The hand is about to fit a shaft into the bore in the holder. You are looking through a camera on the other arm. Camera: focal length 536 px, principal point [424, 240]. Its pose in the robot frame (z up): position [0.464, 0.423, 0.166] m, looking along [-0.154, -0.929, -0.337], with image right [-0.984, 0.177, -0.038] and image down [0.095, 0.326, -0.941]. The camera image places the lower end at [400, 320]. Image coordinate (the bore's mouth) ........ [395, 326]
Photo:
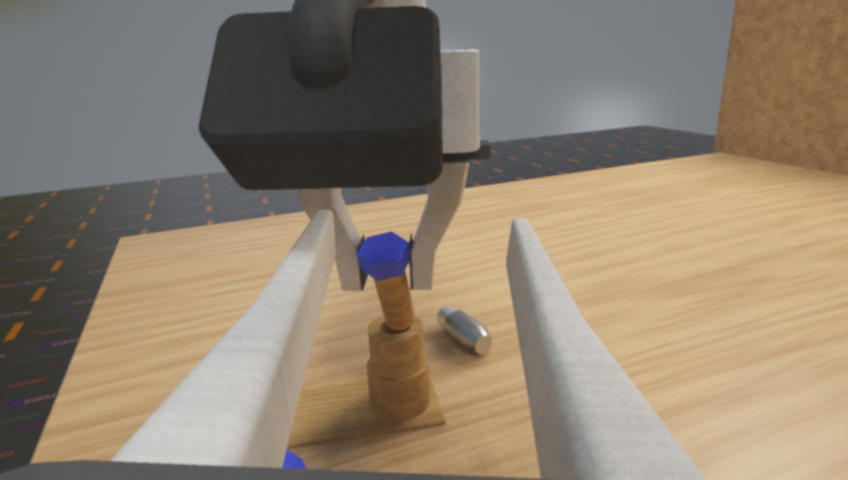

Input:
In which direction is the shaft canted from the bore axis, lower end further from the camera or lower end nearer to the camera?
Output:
further
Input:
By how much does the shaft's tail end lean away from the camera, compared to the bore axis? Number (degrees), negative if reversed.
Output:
-20
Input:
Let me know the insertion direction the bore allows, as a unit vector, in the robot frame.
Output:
[0.00, 0.00, -1.00]
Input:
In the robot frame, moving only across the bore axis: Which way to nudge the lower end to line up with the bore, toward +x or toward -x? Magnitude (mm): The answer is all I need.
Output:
+x, 2.5 mm
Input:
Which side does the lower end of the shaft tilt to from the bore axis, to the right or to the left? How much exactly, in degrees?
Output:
right, 7°
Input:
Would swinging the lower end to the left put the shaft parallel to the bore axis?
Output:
yes
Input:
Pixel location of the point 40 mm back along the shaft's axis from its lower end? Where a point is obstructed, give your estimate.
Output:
[384, 256]
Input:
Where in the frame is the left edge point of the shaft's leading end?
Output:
[388, 321]
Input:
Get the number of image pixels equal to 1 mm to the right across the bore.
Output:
2.2
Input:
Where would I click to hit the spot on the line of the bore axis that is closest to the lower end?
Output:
[395, 319]
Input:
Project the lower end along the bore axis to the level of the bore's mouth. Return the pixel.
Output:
[401, 326]
